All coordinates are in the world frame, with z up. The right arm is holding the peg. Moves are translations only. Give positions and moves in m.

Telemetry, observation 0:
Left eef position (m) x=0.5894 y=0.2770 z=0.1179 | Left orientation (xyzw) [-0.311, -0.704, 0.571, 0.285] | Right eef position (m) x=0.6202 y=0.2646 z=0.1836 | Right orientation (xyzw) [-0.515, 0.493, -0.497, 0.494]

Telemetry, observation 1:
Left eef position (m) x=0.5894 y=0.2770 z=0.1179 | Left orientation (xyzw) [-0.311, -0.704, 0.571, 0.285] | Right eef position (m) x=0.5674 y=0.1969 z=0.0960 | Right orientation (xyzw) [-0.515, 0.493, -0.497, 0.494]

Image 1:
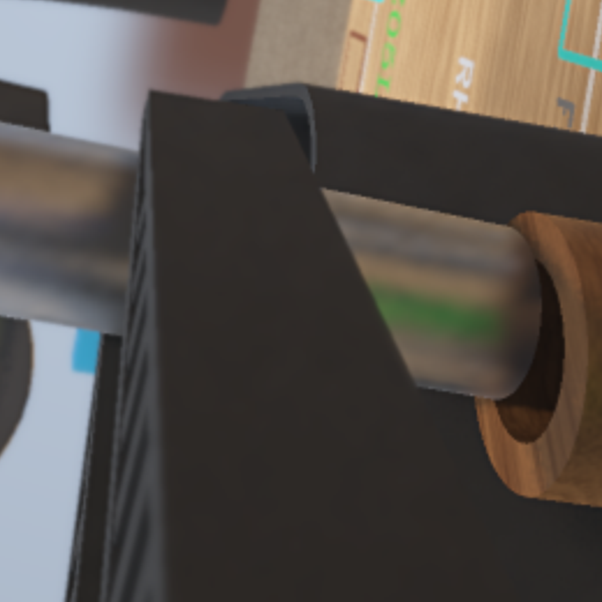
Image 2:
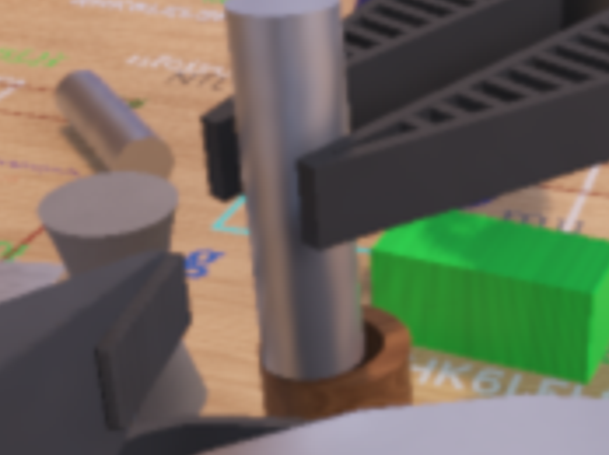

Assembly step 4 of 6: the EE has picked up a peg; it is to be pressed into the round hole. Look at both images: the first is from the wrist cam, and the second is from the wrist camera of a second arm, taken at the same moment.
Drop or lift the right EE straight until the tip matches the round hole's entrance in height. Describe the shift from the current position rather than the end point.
x=0.0000 y=0.0000 z=-0.0012

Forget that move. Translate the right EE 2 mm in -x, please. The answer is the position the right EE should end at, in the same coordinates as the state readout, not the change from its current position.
x=0.5654 y=0.1969 z=0.0960

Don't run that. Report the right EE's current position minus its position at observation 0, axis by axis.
x=-0.0528 y=-0.0677 z=-0.0876
